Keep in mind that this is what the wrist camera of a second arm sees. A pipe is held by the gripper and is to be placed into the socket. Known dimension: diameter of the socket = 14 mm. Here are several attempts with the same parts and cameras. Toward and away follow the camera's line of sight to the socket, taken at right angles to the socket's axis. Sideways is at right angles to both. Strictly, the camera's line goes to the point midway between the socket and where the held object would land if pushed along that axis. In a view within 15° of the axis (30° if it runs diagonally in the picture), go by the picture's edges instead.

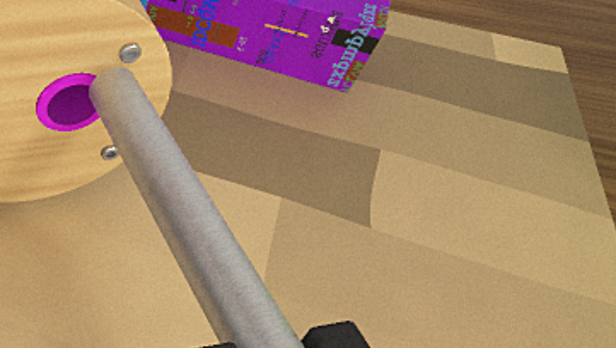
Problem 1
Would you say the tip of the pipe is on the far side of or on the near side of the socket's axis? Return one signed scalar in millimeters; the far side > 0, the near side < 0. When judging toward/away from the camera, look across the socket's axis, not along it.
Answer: -3.8
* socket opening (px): (73,105)

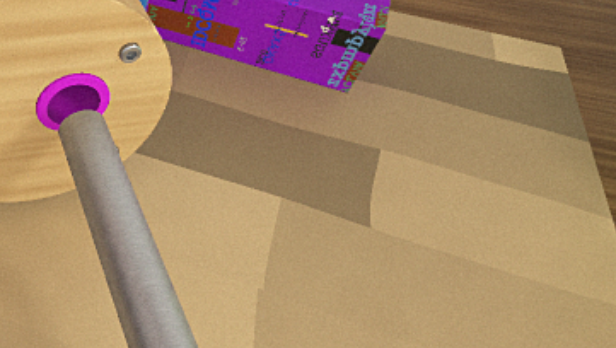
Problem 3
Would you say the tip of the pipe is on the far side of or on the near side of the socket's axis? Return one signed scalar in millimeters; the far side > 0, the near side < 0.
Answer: 0.0
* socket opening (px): (73,105)

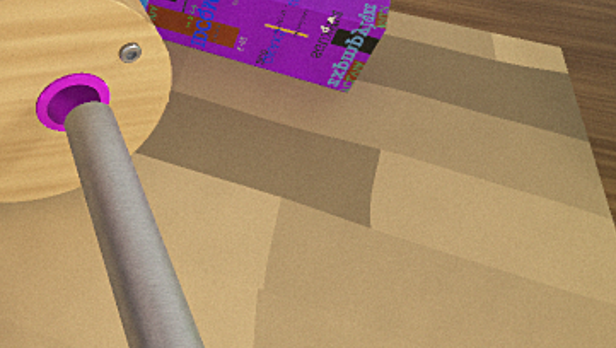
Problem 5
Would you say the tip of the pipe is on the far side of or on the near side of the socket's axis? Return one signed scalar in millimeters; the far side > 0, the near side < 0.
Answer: -5.8
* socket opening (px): (73,105)

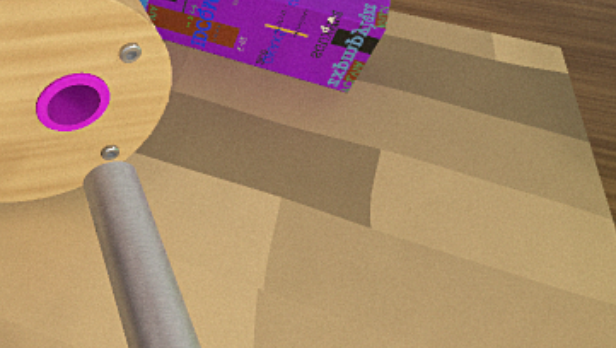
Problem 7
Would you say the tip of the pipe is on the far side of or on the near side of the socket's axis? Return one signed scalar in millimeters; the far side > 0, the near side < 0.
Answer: -4.3
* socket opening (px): (73,105)

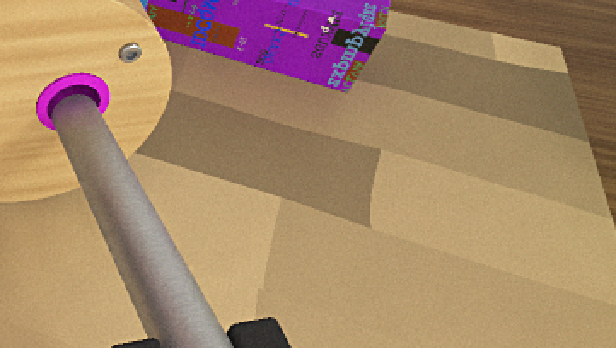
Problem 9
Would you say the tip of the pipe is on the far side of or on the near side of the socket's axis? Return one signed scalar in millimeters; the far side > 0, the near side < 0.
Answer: 1.7
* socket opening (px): (73,105)

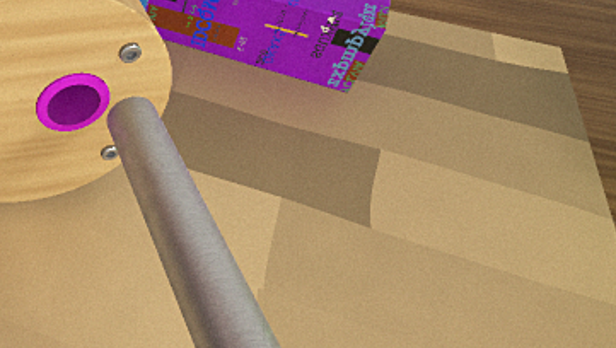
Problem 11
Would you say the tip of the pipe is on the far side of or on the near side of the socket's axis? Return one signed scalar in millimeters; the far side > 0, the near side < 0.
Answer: -0.4
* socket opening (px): (73,105)

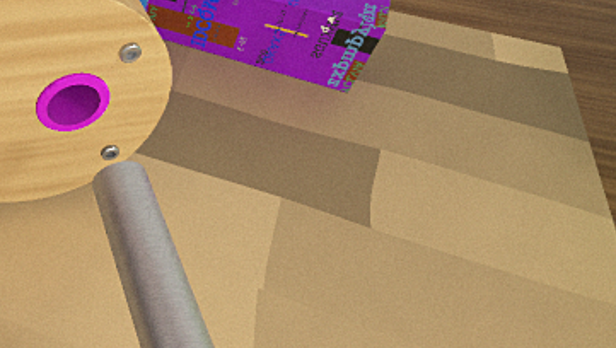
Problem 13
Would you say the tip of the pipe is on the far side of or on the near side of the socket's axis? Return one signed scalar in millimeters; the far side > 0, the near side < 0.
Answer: -4.3
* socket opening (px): (73,105)
